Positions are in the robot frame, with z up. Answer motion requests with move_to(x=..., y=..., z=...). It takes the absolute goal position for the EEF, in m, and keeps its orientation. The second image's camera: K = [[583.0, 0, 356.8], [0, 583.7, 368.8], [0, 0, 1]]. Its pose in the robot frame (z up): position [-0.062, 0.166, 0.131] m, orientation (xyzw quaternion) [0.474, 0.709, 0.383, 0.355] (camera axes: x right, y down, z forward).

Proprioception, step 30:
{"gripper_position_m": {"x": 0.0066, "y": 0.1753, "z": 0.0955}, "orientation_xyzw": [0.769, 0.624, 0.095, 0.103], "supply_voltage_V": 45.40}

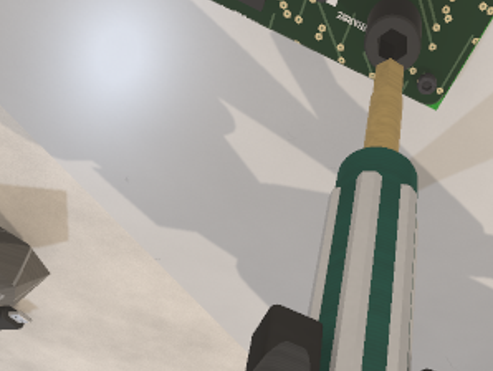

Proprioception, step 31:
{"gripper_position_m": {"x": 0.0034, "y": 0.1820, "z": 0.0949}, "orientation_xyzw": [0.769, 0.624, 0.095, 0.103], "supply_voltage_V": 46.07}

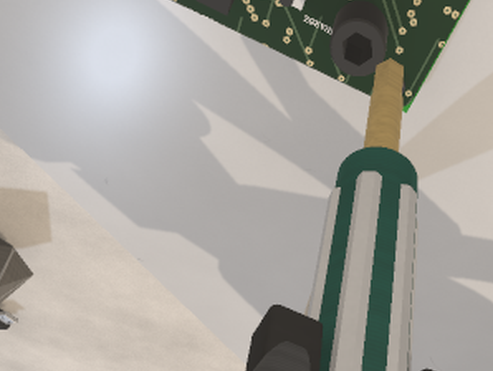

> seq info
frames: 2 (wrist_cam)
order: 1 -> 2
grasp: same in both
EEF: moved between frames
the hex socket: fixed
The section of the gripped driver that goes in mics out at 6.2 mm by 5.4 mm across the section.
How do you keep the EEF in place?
move_to(x=0.0034, y=0.1820, z=0.0949)
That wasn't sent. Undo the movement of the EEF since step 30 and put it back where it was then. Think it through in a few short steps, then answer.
Now at {"x": 0.0034, "y": 0.1820, "z": 0.0949}
Move by {"x": 0.0032, "y": -0.0067, "z": 0.0006}
x: 0.0034 + 0.0032 = 0.0066
y: 0.1820 - 0.0067 = 0.1753
z: 0.0949 + 0.0006 = 0.0955
Answer: move_to(x=0.0066, y=0.1753, z=0.0955)
